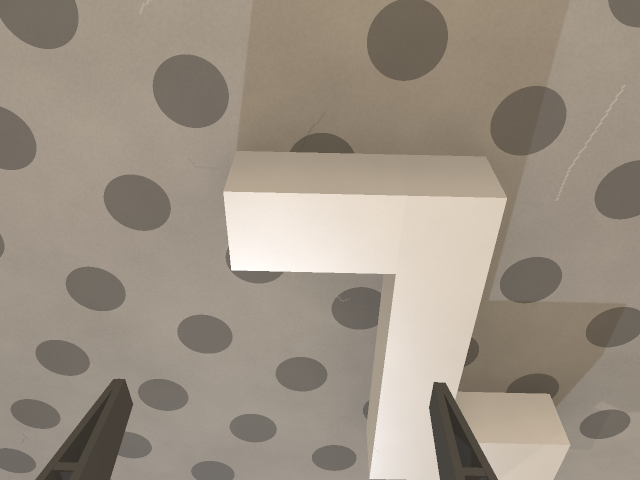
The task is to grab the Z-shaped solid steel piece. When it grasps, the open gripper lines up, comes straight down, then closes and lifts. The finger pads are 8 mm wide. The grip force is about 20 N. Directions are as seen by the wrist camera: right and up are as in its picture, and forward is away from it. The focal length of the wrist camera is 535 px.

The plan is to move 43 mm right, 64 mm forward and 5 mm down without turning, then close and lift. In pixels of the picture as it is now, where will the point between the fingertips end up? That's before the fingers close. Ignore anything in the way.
(421, 353)

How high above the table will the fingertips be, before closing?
15 mm

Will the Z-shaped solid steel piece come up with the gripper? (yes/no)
yes

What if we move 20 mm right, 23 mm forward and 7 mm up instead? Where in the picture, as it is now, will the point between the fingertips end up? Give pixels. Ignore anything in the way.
(363, 340)

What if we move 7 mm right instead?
(310, 393)

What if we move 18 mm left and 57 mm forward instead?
(238, 342)

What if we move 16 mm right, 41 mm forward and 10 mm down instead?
(344, 387)
